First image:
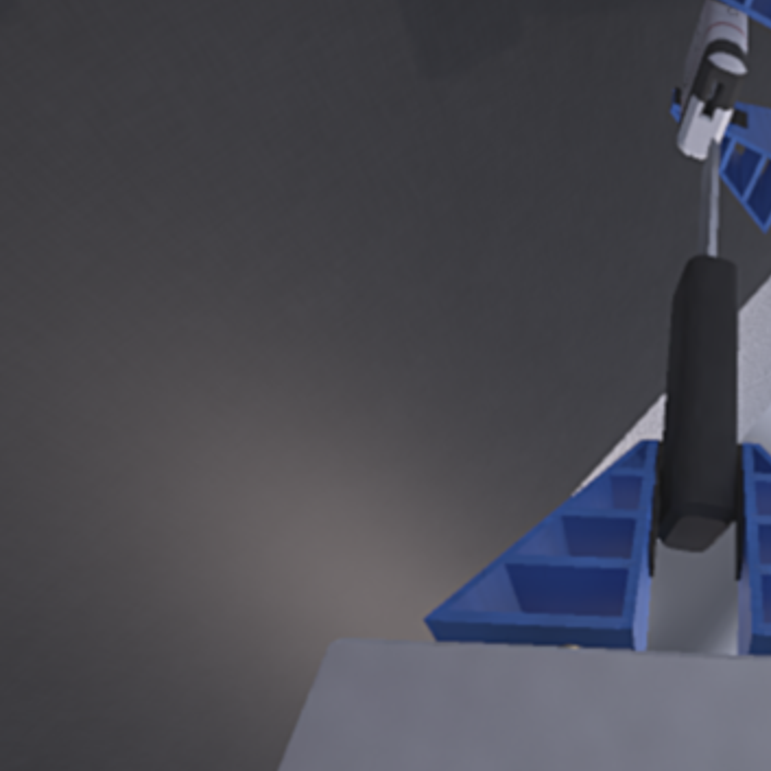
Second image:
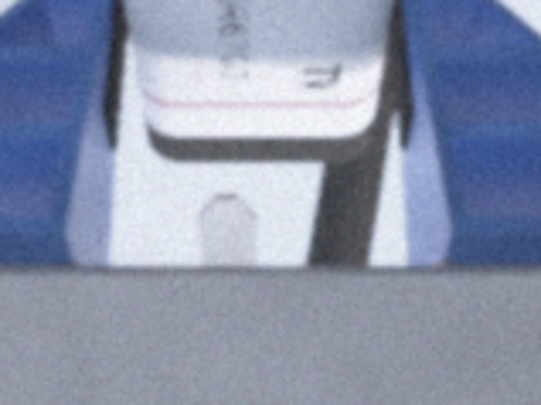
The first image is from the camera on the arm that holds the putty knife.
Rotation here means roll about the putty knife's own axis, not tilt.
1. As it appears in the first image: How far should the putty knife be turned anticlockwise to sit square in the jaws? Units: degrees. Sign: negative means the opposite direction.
16.7

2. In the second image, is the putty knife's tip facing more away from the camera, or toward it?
toward

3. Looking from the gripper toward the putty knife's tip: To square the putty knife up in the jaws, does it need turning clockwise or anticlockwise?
anticlockwise
